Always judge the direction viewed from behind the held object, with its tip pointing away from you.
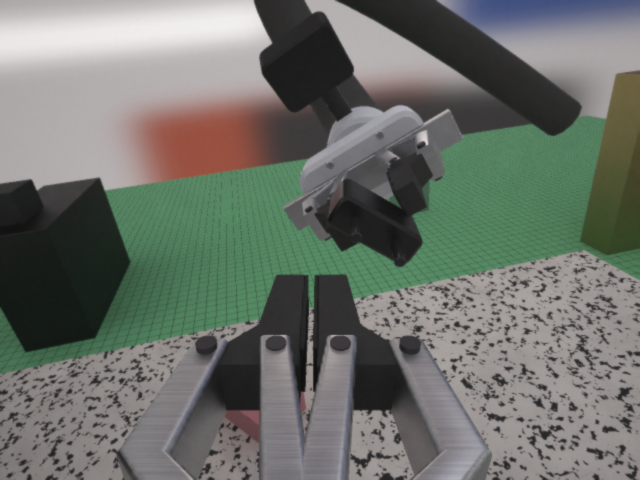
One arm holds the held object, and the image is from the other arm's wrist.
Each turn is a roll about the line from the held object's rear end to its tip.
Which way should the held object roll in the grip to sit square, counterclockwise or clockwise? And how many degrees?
28° counterclockwise

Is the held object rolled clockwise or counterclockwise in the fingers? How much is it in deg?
28° clockwise
